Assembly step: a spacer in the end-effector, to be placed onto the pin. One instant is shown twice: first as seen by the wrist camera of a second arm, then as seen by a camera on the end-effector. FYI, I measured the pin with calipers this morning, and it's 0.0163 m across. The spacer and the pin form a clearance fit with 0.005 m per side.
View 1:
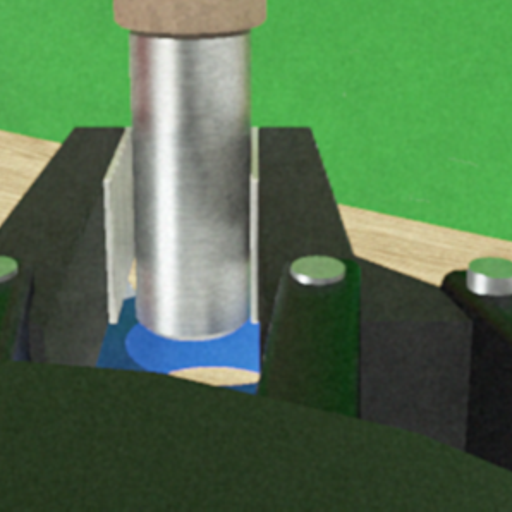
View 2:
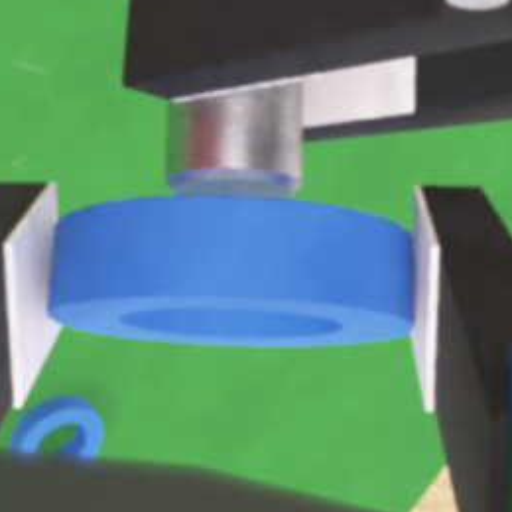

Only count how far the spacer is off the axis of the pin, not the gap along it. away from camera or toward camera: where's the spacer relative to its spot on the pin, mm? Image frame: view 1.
away from camera, 2.2 mm

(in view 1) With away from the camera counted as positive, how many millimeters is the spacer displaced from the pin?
2.2 mm

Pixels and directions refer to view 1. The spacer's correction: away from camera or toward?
Toward the camera.

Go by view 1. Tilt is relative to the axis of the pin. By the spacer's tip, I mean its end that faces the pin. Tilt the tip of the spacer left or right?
Left

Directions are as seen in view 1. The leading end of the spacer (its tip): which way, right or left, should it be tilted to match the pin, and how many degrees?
Left, 2°

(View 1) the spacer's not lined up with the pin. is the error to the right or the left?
to the right
